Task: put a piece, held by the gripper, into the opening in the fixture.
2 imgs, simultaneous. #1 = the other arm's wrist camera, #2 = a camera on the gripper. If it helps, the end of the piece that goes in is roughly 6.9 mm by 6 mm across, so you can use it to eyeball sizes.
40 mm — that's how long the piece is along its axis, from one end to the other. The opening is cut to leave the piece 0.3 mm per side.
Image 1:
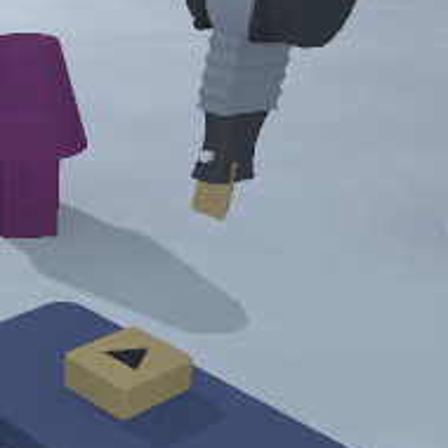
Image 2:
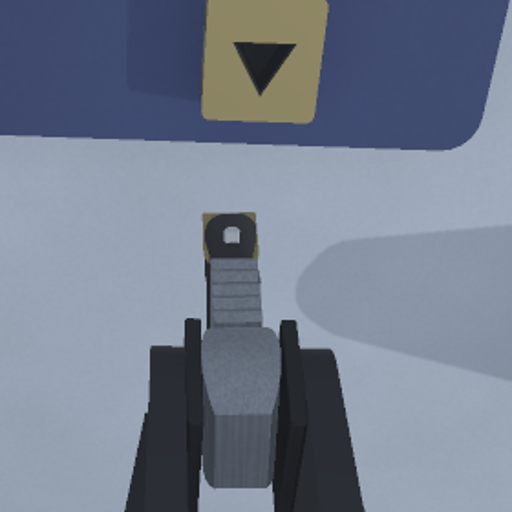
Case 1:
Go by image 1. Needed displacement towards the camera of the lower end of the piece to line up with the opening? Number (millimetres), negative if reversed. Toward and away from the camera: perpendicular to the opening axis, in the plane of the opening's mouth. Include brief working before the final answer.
Image 1: tip at (214, 214), opening at (129, 356)
Image 2: tip at (228, 224), opening at (262, 61)
Let g be the gap along the axis, d the offset away from image 1's camera, and s the offset to the right in image 1
s ≈ 12.0 mm
In image 1 it looks 24.3 mm out along the axis: 0.88 g + 0.48 d - 0.02 s = 24.3
In image 2 it looks 19.2 mm out along the axis: 0.37 g + 0.83 d + 0.42 s = 19.2
Solving: g = 24.6 mm, d = 6.1 mm
So: 6.1

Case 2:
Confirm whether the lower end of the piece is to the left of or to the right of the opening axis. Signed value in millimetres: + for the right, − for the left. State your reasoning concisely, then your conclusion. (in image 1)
Tip at (214, 214), opening at (129, 356)
Gap along the axis ≈ 24.6 mm
Pushed straight in, it lands at (196, 345)
Its miss has a component of 65.1 px to the right
Scale that way ≈ 5.43 px/mm
Offset = 65.1 / 5.43 = 12.0 mm
So: 12.0

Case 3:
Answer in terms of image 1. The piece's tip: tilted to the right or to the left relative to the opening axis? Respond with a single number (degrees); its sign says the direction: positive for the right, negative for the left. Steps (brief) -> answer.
Tip at (214, 214)
20 mm back along its center line: (242, 83)
If it were straight, that would be at (232, 85)
The difference has a component of 10.6 px to the right
At about 6.51 px/mm, that's 10.6 / 6.51 = 1.6 mm
Its rear end leans asin(1.6 / 20) = 5° that way, so its tip points to the left
So: -5

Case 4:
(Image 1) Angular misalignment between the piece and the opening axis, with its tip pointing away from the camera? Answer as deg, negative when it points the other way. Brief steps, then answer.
If it were straight, the piece would be seen about 69° from end-on
It's seen about 75° from end-on
Its rear end leans 75 - 69 = 6° further from the camera, so its tip points nearer to the camera
So: -6
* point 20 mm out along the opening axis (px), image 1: (138, 250)
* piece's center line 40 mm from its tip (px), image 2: (241, 451)
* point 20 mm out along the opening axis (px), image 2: (272, 121)
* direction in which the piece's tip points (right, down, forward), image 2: [0.00, -0.74, 0.67]
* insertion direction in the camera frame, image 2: [0.00, -0.65, 0.76]
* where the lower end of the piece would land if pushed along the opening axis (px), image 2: (222, 142)

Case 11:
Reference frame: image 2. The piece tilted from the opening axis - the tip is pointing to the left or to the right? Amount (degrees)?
right, 1 degree
